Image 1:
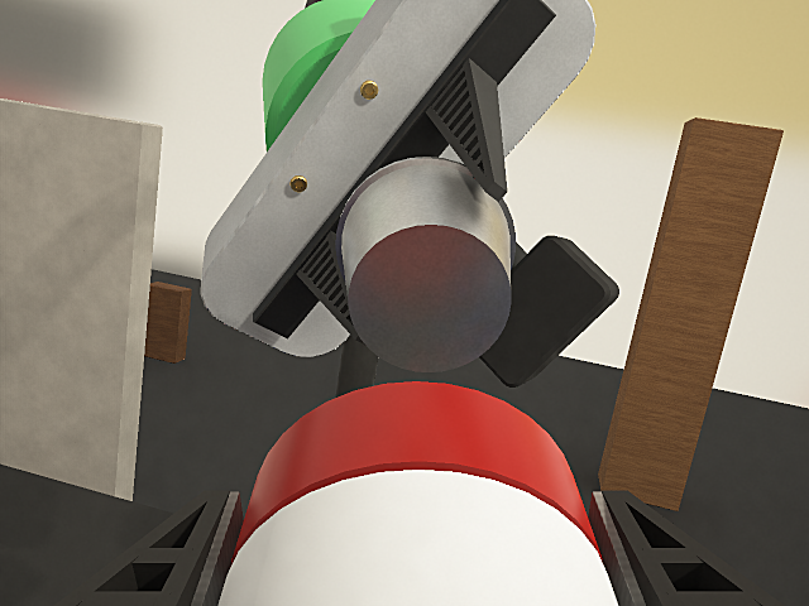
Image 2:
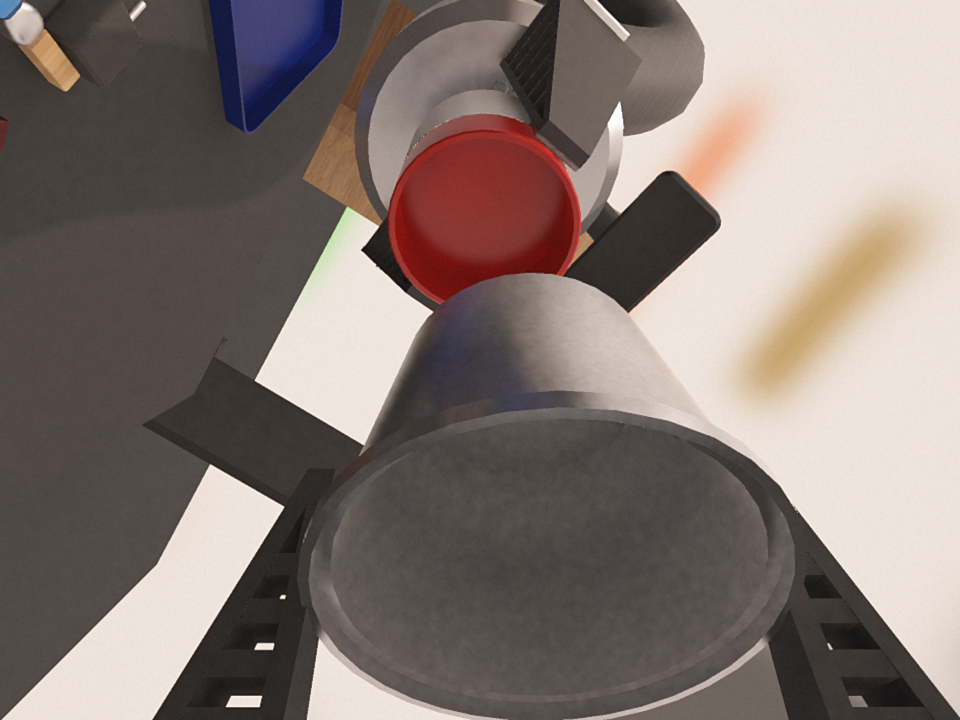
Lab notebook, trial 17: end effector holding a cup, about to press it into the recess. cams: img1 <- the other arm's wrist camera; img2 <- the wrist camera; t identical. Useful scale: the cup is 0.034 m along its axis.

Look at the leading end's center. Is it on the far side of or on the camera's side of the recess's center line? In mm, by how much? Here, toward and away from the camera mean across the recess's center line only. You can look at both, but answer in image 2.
camera's side, 0.1 mm
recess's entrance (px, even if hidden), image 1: (414, 516)
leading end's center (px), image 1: (429, 302)
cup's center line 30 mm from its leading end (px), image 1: (425, 251)
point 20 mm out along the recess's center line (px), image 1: (413, 424)
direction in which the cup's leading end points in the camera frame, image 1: [0.00, 0.42, -0.91]
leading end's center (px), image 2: (526, 383)
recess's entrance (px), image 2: (484, 230)
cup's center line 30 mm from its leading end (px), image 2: (544, 564)
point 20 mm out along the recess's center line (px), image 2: (484, 271)
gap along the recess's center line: 56.8 mm
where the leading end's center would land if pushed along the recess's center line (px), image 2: (509, 228)
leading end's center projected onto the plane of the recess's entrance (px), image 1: (445, 492)
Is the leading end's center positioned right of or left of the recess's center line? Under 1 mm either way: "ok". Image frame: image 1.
right
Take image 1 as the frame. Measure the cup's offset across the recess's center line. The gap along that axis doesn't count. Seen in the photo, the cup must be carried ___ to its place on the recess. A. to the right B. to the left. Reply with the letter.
B
